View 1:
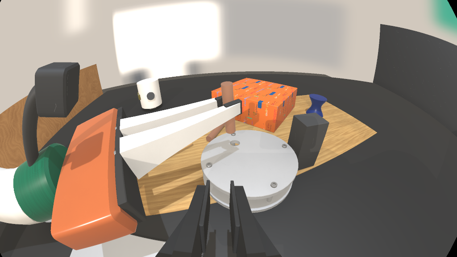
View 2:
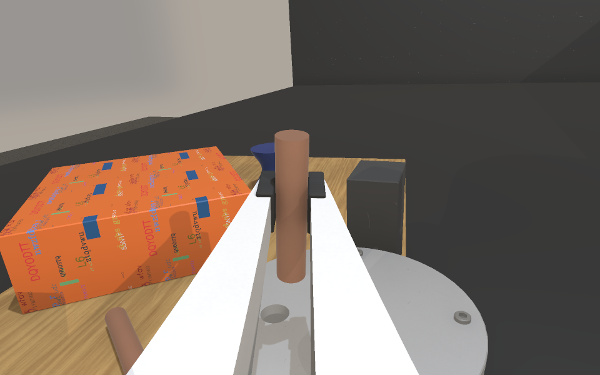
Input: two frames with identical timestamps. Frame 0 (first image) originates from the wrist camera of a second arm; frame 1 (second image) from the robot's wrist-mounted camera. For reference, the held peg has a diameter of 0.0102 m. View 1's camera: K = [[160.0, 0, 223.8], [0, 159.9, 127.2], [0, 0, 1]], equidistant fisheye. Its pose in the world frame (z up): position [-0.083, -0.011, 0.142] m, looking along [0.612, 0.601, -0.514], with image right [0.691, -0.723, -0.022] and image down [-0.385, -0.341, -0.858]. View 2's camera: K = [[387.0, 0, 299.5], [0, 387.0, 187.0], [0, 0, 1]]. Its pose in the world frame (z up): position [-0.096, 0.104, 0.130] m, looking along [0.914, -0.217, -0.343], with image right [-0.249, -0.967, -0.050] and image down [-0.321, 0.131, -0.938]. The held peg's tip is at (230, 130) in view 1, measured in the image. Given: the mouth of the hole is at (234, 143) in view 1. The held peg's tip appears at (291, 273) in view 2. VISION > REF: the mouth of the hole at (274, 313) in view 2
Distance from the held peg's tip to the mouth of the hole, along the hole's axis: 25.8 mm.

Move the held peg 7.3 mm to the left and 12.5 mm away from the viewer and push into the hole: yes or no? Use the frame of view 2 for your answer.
No. Swing the held peg's rear end 3 deg to the left and 7 deg away from the viewer, pivoting on its tip. Then make that move, and slide it straight in.
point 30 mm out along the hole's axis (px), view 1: (235, 120)
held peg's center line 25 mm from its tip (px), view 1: (228, 109)
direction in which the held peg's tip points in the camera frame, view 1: [0.09, 0.79, 0.61]
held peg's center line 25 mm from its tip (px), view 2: (291, 212)
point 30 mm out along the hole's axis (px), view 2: (269, 248)
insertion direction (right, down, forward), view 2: [0.05, 0.94, 0.34]
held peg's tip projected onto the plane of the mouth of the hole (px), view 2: (295, 332)
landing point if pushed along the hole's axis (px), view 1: (230, 150)
